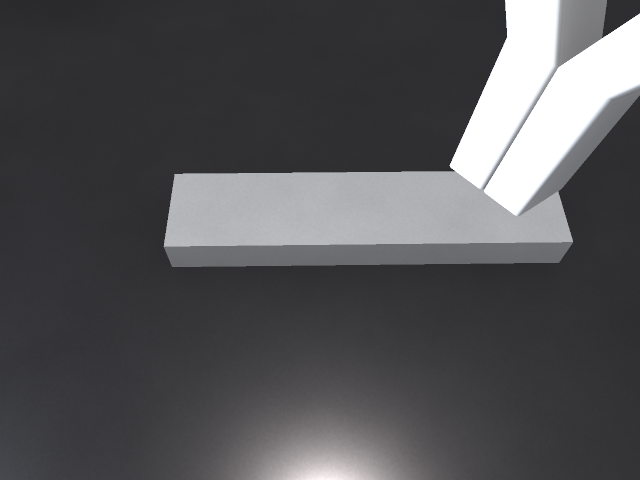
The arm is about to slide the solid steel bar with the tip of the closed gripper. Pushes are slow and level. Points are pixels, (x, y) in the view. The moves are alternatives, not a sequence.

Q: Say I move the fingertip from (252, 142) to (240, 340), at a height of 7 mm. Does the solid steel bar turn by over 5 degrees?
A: Yes

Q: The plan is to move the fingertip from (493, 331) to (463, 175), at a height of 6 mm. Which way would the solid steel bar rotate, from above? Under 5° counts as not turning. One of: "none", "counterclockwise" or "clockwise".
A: counterclockwise

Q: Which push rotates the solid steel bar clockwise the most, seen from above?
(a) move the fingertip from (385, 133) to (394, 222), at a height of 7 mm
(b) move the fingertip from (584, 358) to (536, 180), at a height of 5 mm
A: (a)

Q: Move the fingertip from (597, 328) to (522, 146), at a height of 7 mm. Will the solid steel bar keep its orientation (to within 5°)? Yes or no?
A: No

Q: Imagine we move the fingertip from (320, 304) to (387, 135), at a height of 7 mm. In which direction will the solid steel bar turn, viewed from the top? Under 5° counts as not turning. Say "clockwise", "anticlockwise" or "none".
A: clockwise

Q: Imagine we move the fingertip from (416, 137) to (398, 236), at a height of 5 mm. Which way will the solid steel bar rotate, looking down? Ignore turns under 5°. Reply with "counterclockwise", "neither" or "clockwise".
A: clockwise
